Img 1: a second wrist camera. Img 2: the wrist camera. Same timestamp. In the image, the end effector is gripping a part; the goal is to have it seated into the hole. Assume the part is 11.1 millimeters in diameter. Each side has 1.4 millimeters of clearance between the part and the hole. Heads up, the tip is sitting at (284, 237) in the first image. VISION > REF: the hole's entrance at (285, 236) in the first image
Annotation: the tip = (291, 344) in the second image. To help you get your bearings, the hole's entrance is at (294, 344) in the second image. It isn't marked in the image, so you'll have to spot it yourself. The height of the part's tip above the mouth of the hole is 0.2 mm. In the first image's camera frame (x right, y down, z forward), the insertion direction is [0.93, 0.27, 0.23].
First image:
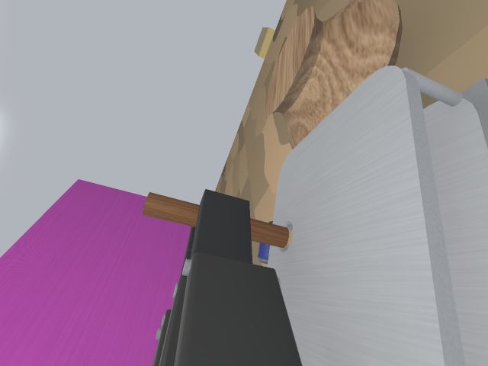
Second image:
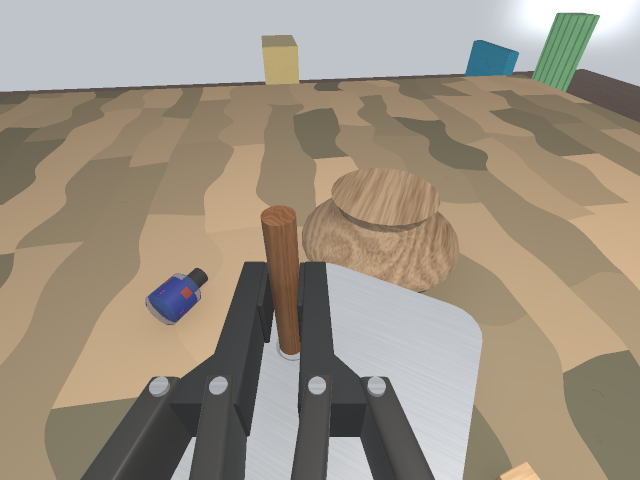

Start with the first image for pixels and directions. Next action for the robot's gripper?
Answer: It's lined up and straight, so slide it straight in.
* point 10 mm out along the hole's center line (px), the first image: (268, 232)
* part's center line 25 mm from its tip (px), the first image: (240, 226)
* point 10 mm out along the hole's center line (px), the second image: (293, 331)
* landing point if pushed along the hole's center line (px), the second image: (291, 344)
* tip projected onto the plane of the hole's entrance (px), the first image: (284, 237)
